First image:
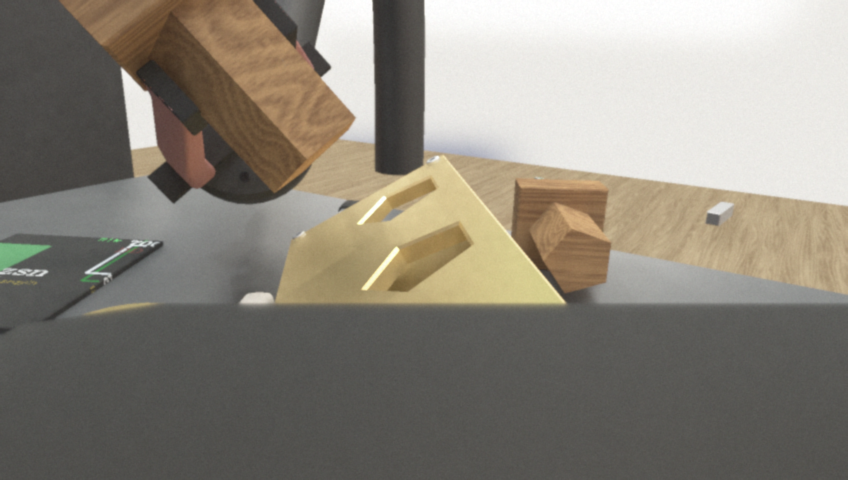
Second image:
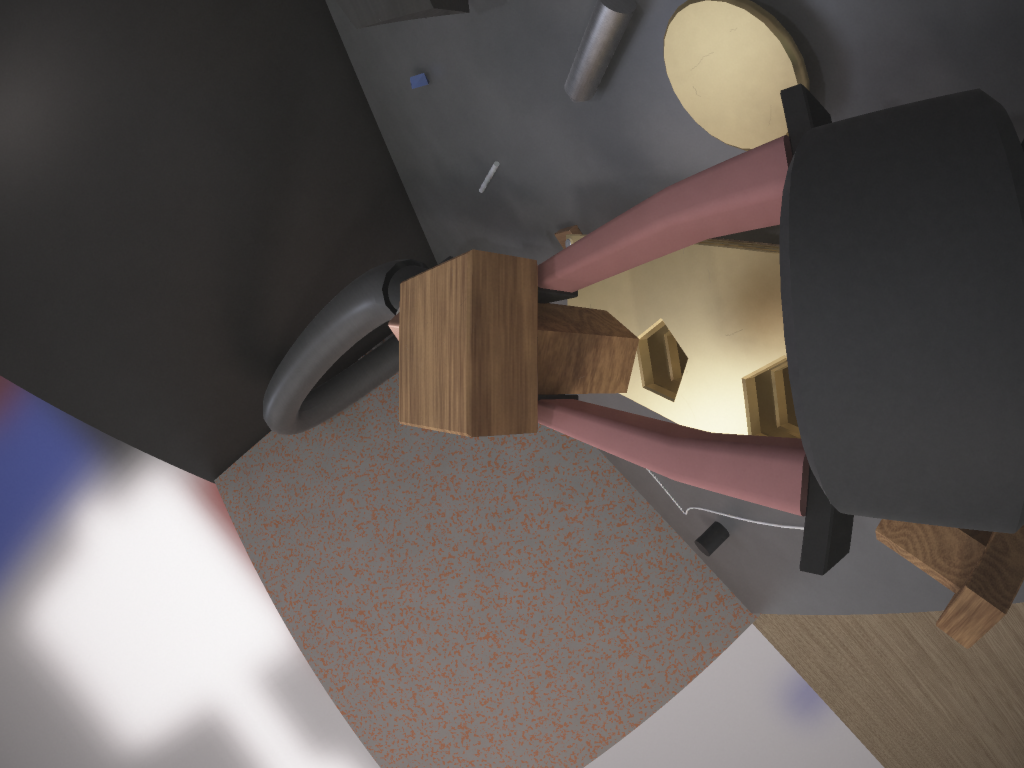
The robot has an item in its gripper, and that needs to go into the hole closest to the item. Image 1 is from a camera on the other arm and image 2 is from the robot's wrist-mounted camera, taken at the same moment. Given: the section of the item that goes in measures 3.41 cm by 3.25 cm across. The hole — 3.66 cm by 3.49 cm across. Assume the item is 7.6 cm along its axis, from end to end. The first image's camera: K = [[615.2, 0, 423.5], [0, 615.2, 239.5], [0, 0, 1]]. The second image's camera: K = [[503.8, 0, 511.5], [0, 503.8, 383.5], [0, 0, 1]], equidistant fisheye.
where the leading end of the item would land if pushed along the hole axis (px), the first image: [382, 259]
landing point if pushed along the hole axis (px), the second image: [682, 343]
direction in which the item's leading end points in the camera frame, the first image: [0.66, 0.73, 0.16]
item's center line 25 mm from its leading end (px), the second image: [558, 353]
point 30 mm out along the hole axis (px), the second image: [606, 371]
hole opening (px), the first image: [419, 257]

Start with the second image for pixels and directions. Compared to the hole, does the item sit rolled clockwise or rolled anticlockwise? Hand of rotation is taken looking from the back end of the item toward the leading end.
anticlockwise

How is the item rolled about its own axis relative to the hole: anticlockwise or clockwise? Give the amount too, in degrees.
15° anticlockwise
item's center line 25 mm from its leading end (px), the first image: [261, 92]
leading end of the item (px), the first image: [317, 154]
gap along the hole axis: 40.4 mm
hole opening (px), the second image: [659, 361]
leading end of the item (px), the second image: [606, 355]

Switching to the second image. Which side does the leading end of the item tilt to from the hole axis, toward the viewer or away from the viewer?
away

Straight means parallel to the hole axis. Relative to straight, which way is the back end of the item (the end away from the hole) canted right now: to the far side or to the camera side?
Camera side

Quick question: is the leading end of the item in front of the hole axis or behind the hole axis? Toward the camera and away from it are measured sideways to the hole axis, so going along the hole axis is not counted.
in front

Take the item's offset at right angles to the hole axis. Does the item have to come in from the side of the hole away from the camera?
No
